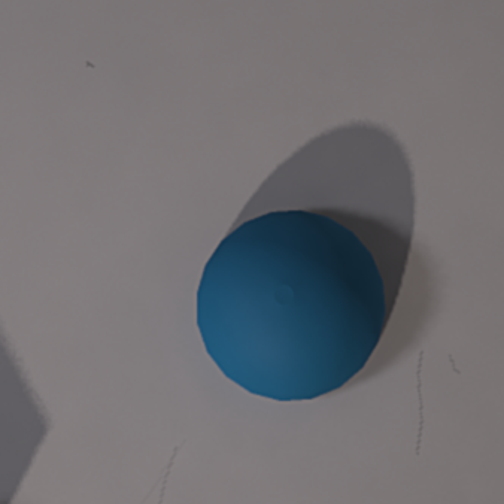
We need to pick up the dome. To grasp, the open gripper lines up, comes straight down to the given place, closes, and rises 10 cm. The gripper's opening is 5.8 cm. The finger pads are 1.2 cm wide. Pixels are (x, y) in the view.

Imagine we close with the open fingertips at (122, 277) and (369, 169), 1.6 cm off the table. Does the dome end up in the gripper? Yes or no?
No
